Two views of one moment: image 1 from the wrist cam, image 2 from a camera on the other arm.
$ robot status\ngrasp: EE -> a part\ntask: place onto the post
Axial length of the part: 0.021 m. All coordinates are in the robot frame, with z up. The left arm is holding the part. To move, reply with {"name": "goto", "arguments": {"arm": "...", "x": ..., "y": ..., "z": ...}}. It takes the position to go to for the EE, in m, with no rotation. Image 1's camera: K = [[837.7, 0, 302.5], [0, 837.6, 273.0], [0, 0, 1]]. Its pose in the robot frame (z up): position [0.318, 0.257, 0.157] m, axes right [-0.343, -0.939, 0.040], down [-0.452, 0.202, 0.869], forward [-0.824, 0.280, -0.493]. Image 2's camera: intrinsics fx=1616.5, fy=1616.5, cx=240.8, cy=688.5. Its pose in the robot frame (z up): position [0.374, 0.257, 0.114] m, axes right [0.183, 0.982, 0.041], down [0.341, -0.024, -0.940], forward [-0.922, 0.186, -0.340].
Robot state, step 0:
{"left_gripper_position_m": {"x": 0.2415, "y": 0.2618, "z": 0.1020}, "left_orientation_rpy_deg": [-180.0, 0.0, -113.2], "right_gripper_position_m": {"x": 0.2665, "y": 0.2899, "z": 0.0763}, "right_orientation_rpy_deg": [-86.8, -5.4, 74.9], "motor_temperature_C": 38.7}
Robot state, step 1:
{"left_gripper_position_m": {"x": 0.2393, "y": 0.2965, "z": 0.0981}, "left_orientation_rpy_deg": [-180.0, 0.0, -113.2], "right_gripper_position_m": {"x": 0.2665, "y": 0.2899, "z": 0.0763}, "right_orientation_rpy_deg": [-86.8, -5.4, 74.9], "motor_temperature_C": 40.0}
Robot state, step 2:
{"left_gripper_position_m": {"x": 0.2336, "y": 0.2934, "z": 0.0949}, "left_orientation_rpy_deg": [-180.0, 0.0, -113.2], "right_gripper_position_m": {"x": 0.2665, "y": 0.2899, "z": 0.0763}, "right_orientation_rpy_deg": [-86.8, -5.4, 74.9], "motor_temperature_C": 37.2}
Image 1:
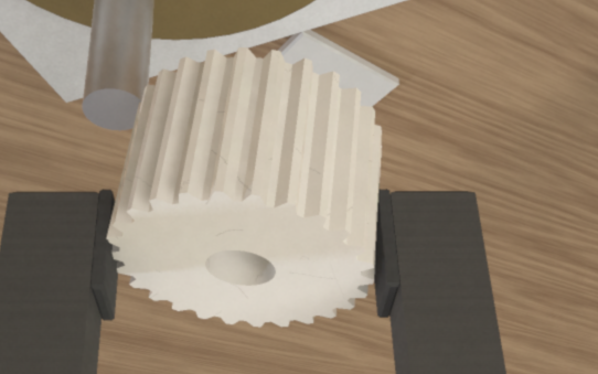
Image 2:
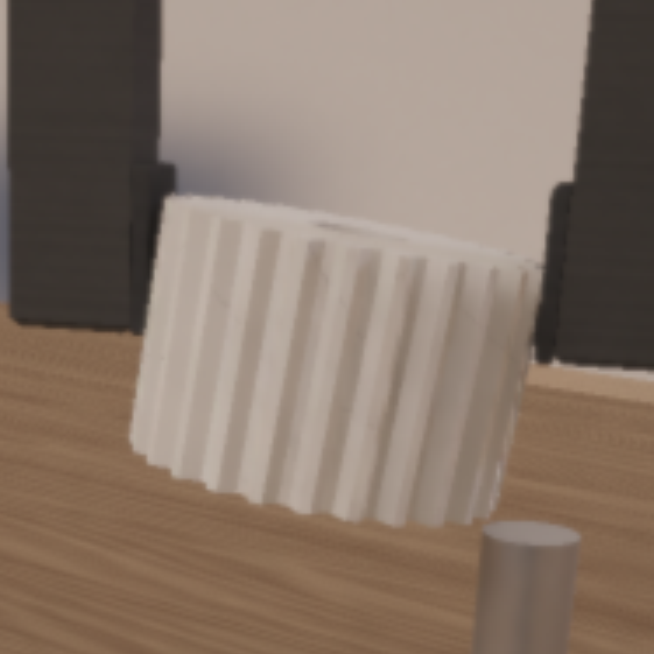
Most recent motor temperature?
37.2 C

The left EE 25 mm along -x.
{"name": "goto", "arguments": {"arm": "left", "x": 0.2086, "y": 0.2934, "z": 0.0949}}
